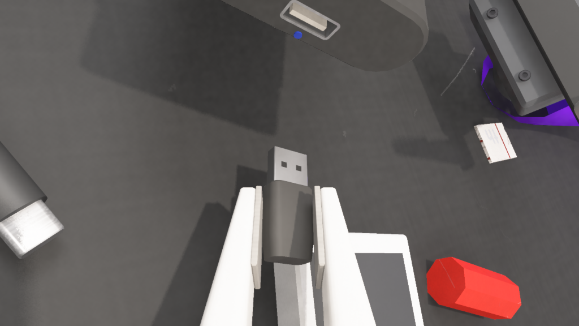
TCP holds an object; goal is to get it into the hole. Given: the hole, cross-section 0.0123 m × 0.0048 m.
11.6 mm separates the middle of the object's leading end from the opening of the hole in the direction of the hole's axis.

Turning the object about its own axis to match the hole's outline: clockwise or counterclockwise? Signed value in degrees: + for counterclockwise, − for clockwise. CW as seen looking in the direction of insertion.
-0.8
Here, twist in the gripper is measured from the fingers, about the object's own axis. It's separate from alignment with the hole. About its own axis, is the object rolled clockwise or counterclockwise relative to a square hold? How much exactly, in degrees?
31.3° clockwise
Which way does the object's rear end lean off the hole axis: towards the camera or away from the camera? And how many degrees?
0.4° towards
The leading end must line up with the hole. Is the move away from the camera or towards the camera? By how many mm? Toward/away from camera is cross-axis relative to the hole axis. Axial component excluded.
44 mm towards
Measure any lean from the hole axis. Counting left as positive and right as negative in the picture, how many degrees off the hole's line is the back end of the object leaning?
-3.3°
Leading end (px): (287, 152)
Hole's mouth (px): (310, 20)
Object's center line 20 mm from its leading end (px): (287, 212)
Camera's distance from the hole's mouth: 9.6 cm
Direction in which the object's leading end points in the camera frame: [0.00, -0.90, 0.44]
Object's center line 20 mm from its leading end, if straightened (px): (283, 213)
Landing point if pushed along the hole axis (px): (289, 121)
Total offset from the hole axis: 44 mm
